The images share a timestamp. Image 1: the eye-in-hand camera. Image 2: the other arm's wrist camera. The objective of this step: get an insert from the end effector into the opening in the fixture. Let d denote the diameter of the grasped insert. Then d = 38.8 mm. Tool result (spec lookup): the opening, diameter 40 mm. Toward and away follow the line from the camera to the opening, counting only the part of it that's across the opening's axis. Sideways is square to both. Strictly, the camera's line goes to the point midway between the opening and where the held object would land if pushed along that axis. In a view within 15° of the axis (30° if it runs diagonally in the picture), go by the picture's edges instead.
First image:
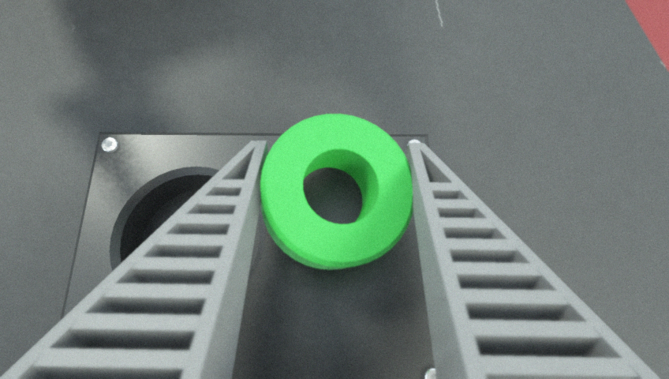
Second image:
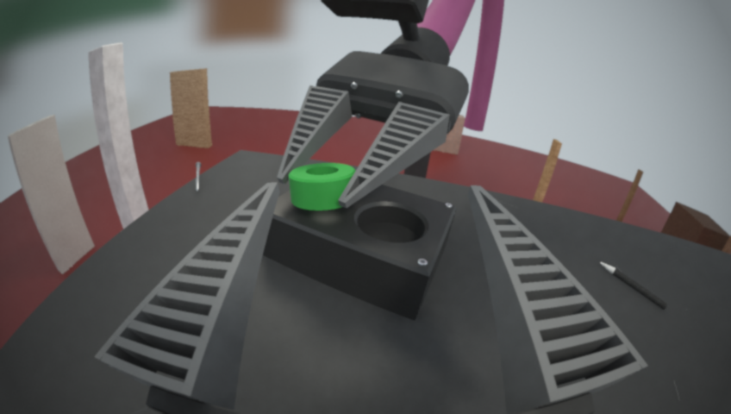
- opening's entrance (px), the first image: [188, 237]
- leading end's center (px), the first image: [330, 199]
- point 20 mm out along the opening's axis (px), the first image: [162, 221]
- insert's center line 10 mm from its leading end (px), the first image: [336, 191]
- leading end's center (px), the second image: [323, 197]
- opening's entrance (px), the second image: [391, 220]
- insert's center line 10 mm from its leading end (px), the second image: [322, 181]
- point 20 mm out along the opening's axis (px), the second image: [396, 189]
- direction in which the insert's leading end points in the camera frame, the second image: [0.00, 0.92, 0.39]
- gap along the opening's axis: 6.5 mm
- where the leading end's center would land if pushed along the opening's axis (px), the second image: [323, 206]
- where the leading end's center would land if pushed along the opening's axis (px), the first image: [329, 205]

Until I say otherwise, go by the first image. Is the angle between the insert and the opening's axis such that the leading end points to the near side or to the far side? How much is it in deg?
far side, 8°

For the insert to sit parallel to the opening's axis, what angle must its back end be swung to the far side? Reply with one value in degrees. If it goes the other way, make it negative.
8

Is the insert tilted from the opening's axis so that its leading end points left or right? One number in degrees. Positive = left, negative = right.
4

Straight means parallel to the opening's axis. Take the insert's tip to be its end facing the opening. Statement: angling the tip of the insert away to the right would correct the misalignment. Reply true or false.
true
